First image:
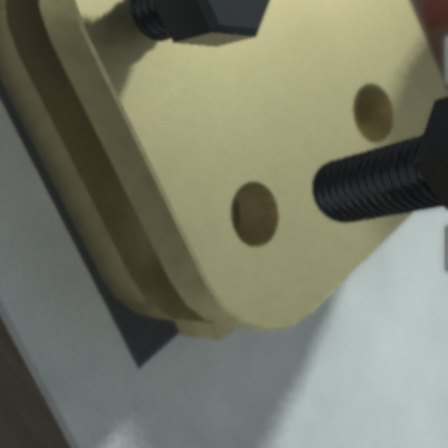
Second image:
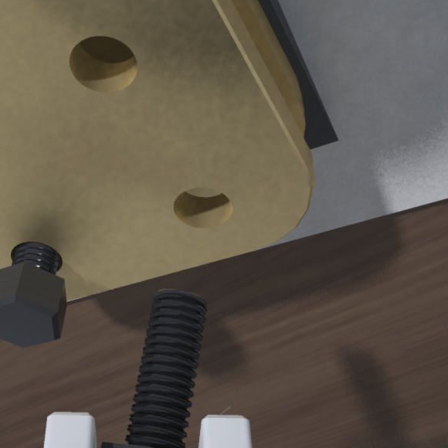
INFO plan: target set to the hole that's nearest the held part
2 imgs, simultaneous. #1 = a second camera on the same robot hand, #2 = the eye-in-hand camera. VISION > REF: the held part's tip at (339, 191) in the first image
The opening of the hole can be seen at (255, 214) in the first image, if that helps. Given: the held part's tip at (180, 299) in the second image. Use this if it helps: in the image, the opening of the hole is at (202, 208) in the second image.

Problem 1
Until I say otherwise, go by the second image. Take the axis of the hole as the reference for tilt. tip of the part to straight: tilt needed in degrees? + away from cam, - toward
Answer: +16°
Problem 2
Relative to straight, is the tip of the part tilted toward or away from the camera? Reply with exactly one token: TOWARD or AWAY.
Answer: TOWARD
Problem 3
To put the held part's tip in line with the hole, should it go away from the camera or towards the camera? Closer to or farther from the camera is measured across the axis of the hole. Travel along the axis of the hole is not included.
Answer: towards
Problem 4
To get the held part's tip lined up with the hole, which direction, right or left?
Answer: right
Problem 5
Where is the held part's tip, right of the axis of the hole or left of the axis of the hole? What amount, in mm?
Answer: 2.5 mm left
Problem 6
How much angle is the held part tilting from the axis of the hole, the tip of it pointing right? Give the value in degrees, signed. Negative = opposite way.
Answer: 6
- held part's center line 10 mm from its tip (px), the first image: (397, 178)
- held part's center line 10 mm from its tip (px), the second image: (168, 369)
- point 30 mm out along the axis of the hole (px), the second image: (195, 384)
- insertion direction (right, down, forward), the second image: [0.11, -0.67, 0.74]
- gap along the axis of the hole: 15.4 mm
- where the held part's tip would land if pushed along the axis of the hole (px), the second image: (186, 218)
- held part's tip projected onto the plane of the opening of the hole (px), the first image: (240, 196)
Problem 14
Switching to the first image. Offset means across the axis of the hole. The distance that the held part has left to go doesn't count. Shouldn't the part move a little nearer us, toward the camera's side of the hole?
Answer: No
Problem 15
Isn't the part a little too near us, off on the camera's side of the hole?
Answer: Yes
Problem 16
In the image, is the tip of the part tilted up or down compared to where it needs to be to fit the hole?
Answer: down
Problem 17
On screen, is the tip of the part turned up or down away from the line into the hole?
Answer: down
